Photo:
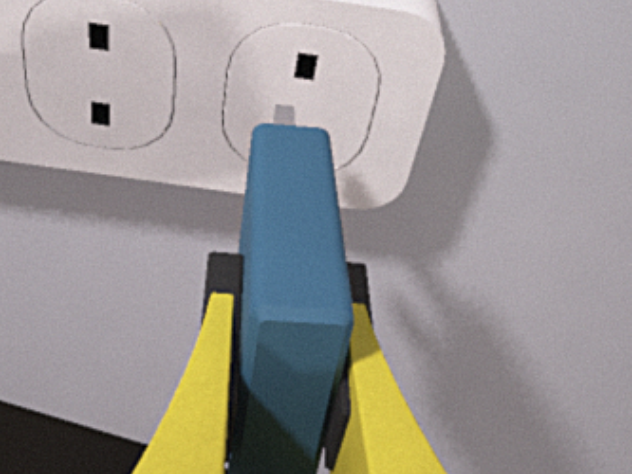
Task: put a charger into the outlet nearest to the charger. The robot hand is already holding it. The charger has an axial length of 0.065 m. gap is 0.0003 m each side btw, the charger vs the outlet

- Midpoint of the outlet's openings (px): [299, 105]
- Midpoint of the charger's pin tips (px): [277, 157]
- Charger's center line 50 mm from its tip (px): [283, 336]
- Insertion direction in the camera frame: [0.06, -0.62, 0.78]
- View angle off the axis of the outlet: 36°

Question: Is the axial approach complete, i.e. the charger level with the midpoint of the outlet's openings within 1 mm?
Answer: No
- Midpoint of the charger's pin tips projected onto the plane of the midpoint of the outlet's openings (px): [282, 111]

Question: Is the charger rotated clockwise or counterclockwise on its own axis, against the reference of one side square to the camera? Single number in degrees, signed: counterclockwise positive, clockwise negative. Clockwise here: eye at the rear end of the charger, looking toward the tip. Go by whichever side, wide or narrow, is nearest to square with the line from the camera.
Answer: -8

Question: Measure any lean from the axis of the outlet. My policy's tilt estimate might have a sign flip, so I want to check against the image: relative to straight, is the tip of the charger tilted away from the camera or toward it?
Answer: The tip is tilted away from the camera.

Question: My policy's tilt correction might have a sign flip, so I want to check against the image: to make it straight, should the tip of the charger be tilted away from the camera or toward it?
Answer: The tip should be tilted toward the camera.

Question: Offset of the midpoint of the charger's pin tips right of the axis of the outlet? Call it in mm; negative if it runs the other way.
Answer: -4

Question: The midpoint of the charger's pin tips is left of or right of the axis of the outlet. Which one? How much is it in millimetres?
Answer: Left, 4 mm

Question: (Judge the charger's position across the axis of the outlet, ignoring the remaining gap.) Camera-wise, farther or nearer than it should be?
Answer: Farther

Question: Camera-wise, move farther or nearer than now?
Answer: Nearer

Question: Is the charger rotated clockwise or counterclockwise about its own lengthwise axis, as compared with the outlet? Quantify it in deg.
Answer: Counterclockwise, 1°
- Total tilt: 6°
